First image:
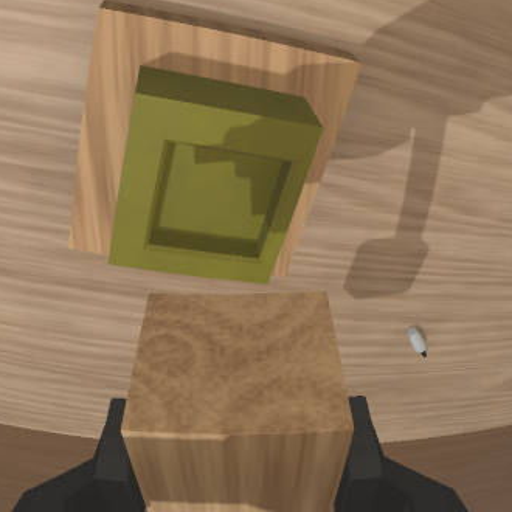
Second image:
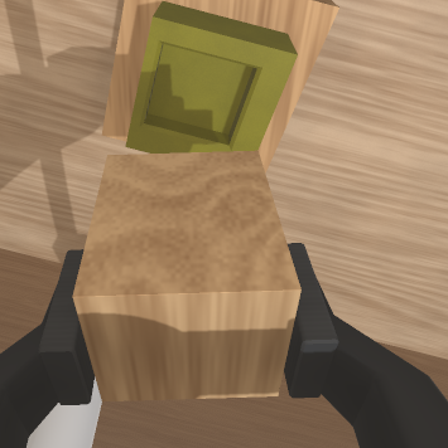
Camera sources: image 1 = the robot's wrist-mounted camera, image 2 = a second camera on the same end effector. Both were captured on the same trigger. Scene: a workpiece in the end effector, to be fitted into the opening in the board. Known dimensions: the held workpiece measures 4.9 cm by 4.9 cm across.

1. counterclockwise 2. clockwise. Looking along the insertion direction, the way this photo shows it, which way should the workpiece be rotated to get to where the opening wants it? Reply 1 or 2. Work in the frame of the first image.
2
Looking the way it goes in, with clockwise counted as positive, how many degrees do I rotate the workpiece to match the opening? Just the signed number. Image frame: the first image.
+15
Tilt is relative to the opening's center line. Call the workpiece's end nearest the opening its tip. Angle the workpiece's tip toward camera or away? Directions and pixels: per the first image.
toward
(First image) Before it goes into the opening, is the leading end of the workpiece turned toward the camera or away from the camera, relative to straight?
away
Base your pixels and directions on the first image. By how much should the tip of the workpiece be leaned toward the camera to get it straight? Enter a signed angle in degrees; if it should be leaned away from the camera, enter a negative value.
3°
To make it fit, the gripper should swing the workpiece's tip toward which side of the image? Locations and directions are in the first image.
Left
